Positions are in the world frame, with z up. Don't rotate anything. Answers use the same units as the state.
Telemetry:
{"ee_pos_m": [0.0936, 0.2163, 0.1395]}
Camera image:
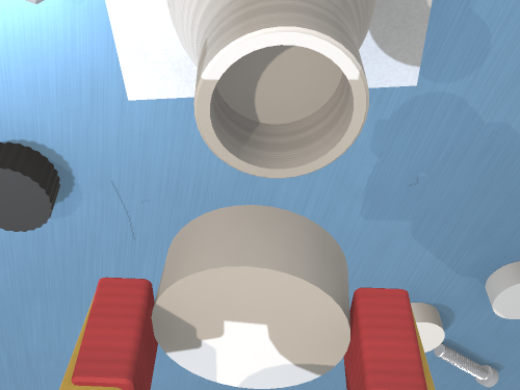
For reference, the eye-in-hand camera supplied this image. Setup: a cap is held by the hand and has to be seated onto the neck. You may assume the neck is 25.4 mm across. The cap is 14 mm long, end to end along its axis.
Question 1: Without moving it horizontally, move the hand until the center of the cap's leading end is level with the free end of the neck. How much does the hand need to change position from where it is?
[0.0000, 0.0000, -0.0053]
